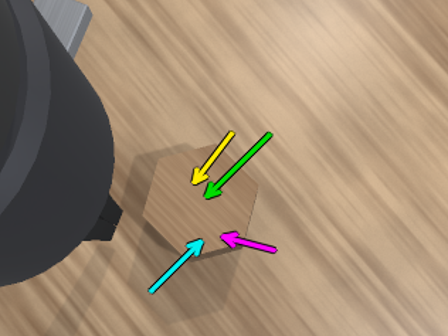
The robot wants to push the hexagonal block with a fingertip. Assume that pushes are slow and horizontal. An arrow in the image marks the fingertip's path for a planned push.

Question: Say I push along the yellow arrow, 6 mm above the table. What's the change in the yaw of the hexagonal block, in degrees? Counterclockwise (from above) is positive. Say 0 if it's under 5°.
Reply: 25
